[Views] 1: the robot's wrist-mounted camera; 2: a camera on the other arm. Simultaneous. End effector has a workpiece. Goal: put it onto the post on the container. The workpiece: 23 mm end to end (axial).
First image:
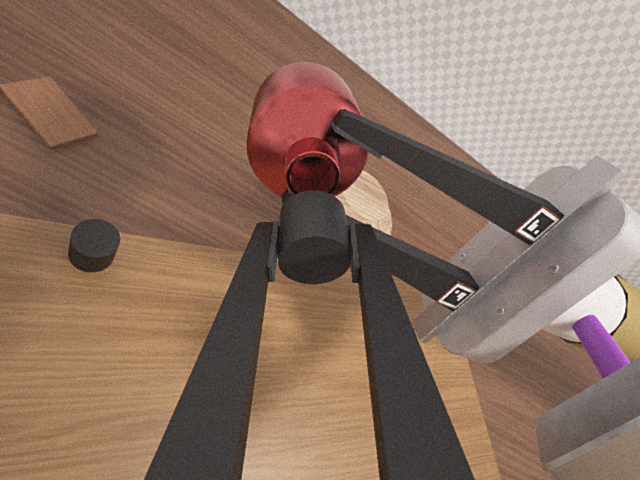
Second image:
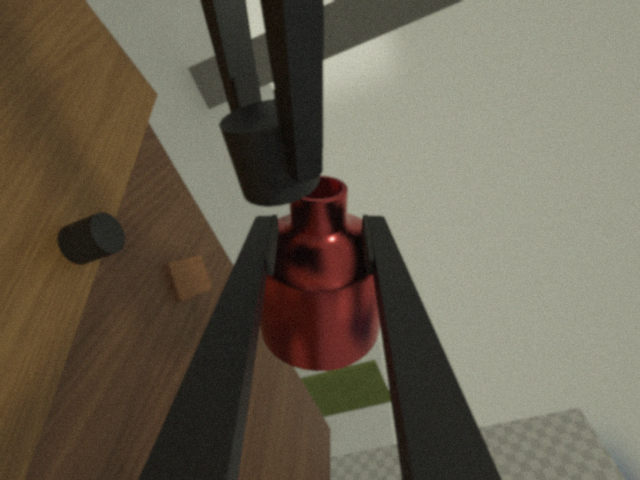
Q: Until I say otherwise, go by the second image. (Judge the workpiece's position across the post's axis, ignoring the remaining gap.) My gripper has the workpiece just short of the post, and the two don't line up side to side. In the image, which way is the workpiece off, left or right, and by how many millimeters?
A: Left, 12.0 mm

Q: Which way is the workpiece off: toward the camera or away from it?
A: Toward the camera, 6.3 mm.

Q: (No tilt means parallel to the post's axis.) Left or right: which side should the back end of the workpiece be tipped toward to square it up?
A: Right

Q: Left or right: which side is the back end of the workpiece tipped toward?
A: Left

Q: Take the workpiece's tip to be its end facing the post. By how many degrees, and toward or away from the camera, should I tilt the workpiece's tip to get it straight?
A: 3 degrees, toward the camera.
